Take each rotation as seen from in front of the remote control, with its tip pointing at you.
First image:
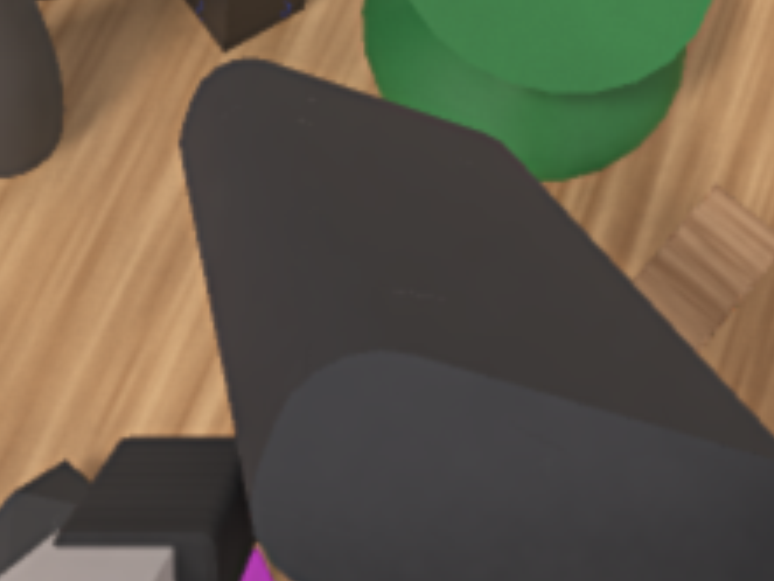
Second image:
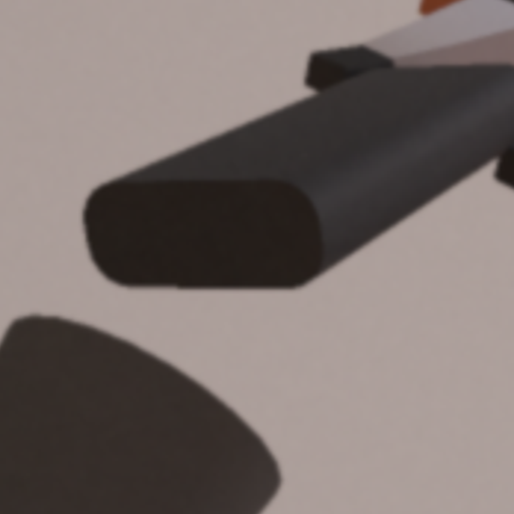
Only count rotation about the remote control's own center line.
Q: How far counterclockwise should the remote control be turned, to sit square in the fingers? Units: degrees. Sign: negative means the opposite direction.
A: -22

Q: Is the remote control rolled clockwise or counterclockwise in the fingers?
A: counterclockwise
